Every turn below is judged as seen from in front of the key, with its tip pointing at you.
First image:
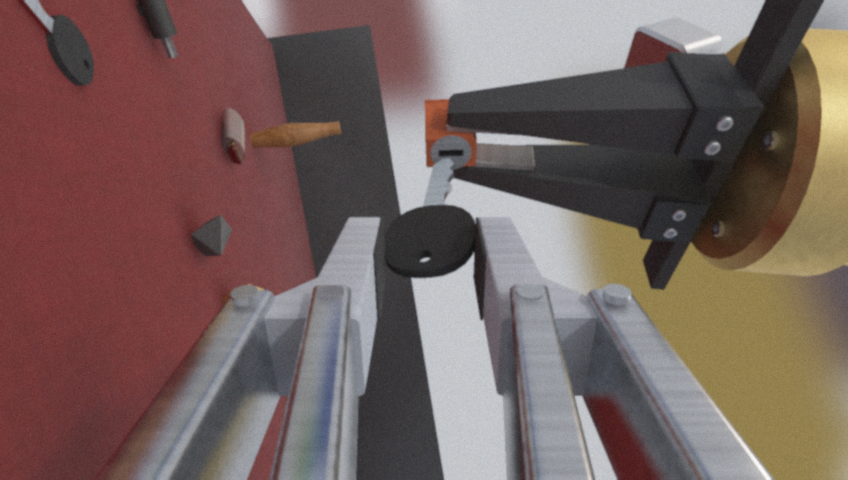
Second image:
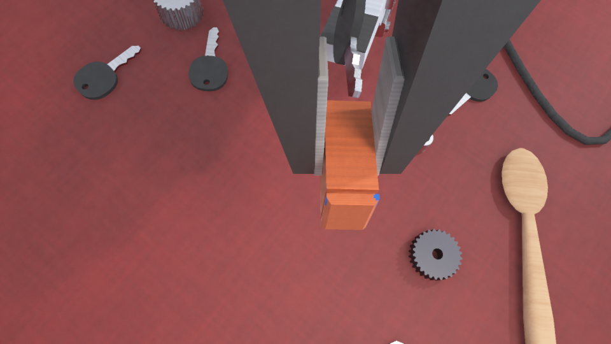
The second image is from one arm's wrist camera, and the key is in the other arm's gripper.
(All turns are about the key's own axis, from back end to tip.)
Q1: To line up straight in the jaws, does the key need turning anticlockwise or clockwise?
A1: anticlockwise

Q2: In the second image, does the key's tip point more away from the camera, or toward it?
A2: toward
